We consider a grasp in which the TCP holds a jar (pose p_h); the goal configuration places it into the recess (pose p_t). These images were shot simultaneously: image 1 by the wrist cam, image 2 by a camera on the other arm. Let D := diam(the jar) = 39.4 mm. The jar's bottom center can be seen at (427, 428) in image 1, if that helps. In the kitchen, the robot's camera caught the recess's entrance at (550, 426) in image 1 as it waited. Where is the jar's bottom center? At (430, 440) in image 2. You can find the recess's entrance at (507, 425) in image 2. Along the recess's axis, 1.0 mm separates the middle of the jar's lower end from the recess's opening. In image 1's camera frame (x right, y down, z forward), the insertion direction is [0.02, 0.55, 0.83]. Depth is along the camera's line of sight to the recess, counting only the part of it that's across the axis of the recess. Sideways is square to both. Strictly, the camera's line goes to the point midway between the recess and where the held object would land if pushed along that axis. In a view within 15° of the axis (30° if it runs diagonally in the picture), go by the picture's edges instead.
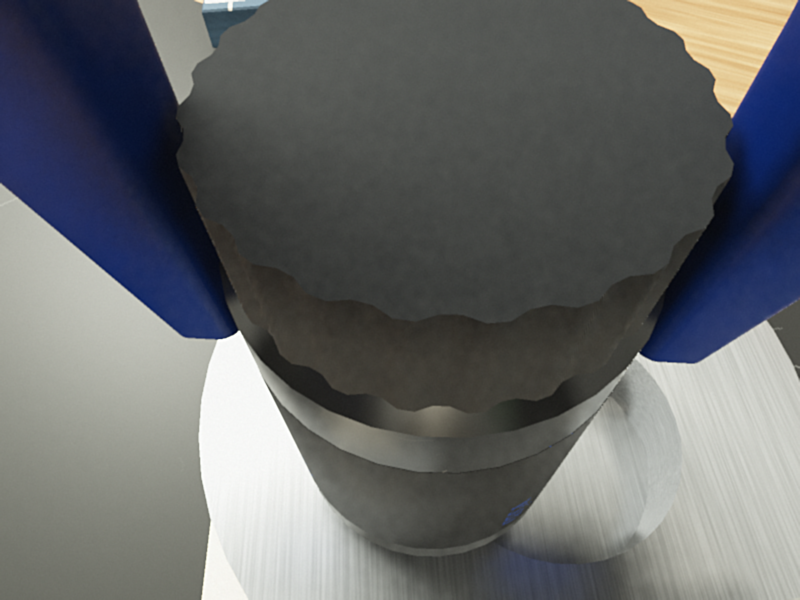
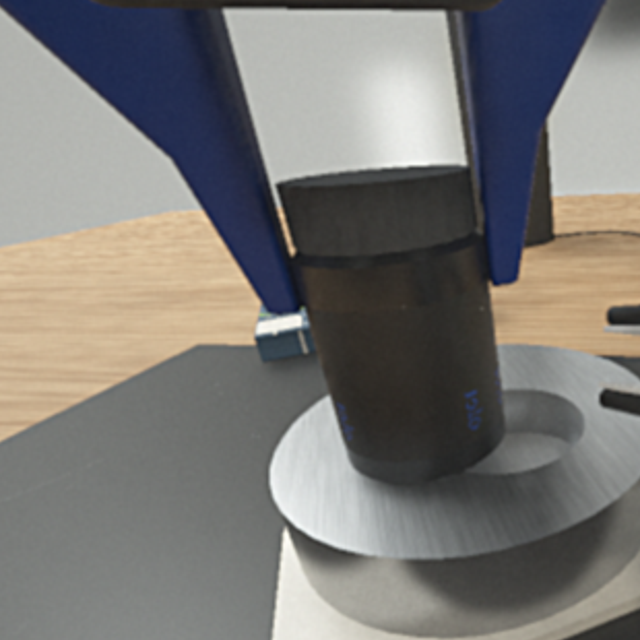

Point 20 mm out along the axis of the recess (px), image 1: (580, 372)
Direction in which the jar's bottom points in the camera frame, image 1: [0.02, 0.55, 0.83]
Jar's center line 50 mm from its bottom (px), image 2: (390, 243)
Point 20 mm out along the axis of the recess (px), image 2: (499, 357)
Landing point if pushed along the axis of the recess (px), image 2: (430, 444)
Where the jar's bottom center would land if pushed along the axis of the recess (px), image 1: (427, 430)

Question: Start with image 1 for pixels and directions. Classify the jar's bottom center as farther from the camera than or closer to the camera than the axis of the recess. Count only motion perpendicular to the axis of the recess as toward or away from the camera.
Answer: Closer

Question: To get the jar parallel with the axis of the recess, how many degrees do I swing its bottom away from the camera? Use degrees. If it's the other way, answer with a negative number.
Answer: 0

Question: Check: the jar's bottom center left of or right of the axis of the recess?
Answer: Left

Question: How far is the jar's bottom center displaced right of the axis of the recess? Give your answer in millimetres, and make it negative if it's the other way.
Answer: -18.6
